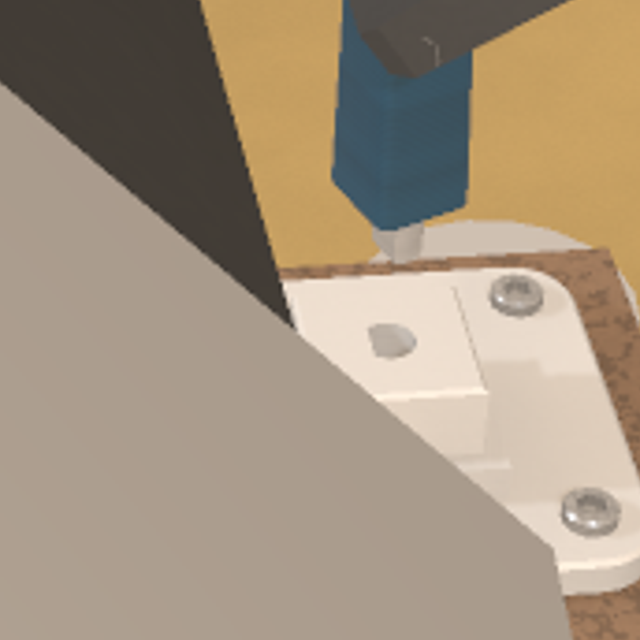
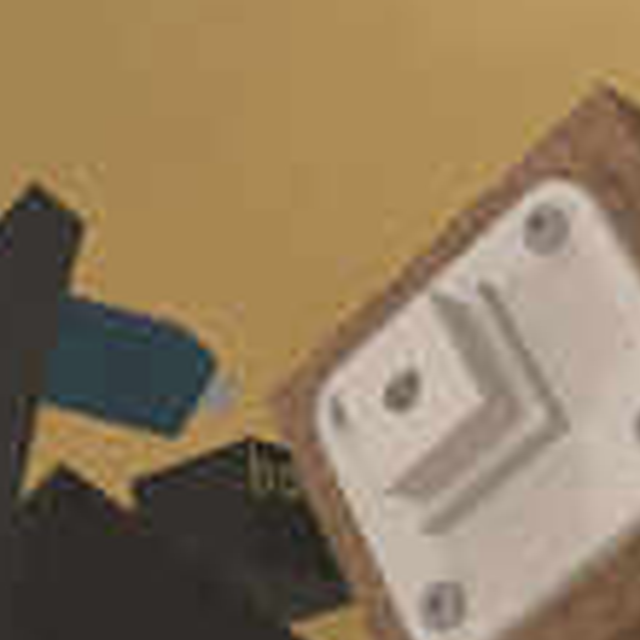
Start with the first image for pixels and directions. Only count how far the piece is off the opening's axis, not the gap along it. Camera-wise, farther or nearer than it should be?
Nearer
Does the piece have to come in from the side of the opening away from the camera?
No
